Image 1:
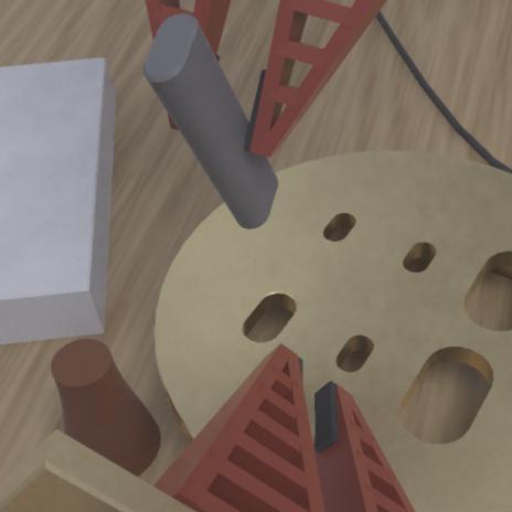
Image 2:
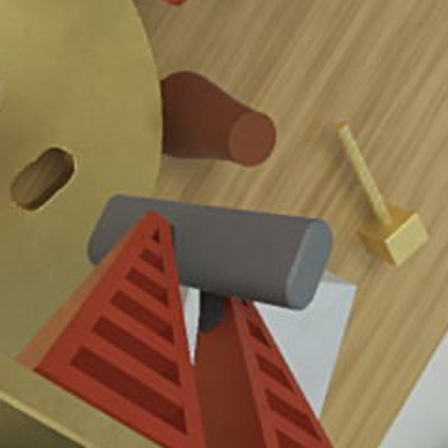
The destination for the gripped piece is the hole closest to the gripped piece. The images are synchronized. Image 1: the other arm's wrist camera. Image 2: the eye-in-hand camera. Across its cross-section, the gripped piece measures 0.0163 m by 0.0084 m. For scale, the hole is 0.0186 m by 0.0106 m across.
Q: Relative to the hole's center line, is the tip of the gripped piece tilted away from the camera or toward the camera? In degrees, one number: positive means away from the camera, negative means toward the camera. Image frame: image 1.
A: 12

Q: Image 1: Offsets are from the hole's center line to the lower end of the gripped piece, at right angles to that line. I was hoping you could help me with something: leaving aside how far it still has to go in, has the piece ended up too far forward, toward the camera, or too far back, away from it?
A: back

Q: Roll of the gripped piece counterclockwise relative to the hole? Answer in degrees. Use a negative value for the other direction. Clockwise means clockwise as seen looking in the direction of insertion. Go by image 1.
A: 14

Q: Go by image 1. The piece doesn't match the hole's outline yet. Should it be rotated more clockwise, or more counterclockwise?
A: It should be rotated more clockwise.

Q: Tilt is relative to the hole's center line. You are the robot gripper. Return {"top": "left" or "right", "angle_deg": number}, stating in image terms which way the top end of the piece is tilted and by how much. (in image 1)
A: {"top": "left", "angle_deg": 15}

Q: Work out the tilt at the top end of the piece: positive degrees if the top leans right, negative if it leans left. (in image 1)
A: -15°

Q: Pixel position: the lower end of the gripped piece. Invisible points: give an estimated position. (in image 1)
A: x=258, y=201

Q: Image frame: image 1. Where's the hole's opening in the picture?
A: x=269, y=316

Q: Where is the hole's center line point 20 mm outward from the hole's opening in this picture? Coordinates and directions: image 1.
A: x=264, y=266

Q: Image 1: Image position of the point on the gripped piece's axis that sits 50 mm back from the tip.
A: x=173, y=53

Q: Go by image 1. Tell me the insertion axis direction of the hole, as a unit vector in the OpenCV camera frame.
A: [0.03, 0.64, 0.77]

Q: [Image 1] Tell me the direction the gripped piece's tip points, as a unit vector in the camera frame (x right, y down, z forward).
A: [0.26, 0.43, 0.86]

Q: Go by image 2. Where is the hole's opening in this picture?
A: x=43, y=179

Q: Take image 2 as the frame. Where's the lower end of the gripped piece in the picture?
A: x=108, y=230

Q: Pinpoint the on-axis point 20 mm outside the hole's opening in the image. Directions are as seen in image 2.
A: x=73, y=199

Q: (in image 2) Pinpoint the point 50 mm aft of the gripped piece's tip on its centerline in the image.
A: x=302, y=263

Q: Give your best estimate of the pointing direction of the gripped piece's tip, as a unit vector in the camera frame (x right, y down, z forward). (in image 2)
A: [-0.72, -0.08, 0.69]

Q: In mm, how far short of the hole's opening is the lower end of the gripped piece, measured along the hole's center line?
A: 41.1 mm

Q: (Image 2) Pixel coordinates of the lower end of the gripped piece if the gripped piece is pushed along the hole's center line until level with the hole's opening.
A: x=41, y=184

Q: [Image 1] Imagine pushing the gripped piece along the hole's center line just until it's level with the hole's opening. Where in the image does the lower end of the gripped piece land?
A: x=270, y=312
